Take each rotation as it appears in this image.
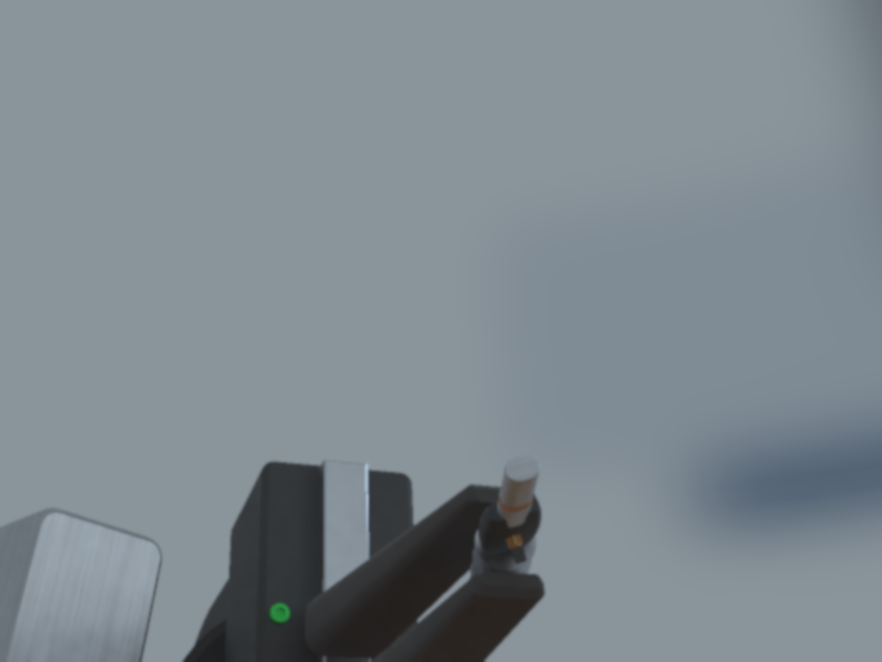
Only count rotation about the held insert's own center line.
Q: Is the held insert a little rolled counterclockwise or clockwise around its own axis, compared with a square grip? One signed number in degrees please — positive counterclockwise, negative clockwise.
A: 15
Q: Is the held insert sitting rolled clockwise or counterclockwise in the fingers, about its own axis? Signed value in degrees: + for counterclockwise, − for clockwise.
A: 15
